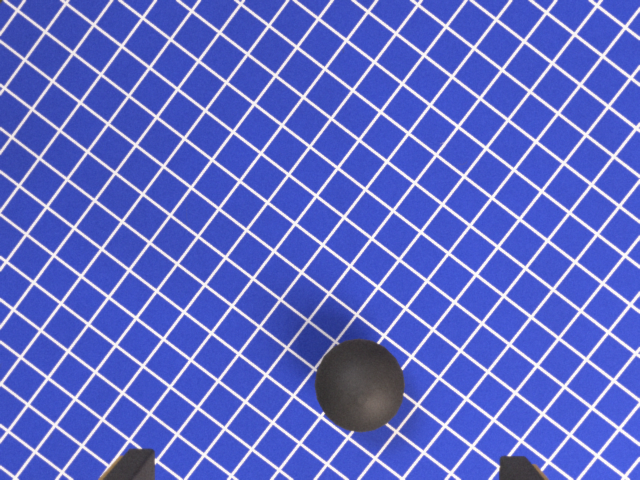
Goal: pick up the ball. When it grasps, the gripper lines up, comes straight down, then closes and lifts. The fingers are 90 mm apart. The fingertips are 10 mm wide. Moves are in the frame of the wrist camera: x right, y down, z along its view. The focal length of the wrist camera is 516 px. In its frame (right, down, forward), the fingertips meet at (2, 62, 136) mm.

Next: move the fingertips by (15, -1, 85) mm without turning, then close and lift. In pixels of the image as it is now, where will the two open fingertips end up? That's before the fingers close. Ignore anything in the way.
(254, 379) and (465, 383)

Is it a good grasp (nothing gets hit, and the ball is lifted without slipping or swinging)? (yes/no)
yes

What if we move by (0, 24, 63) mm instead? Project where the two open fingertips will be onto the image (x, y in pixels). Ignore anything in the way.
(207, 459) and (441, 464)

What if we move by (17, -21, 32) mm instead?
(240, 362) and (517, 367)
